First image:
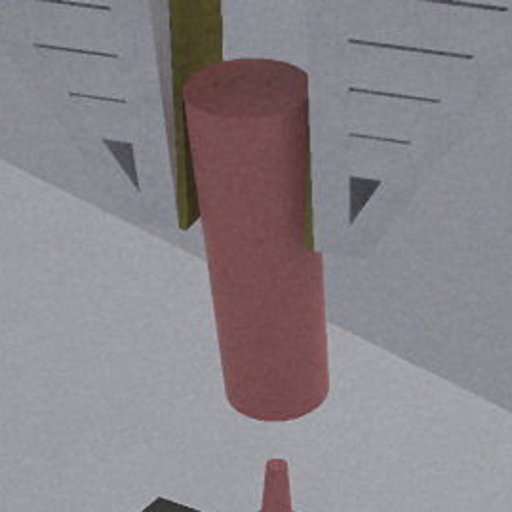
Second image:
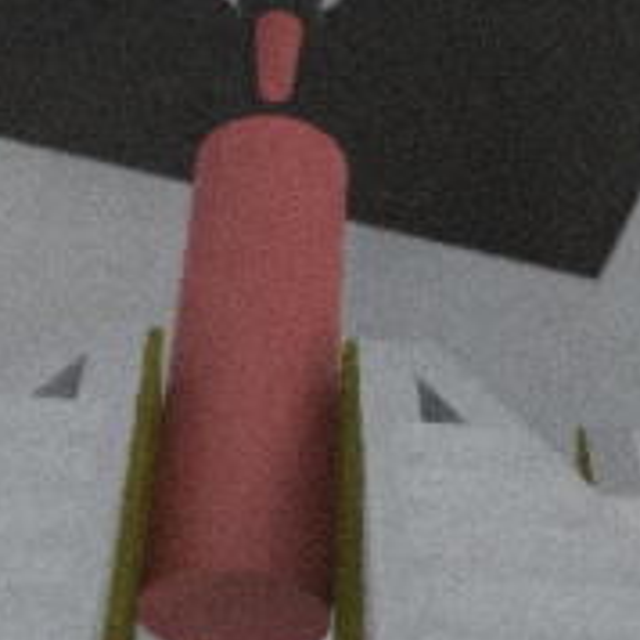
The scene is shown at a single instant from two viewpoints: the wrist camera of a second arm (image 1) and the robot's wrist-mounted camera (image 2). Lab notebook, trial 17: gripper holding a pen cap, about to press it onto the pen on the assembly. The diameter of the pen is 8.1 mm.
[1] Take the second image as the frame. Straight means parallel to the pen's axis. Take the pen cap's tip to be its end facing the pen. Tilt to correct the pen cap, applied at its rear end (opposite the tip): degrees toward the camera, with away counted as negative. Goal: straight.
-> 11.0°
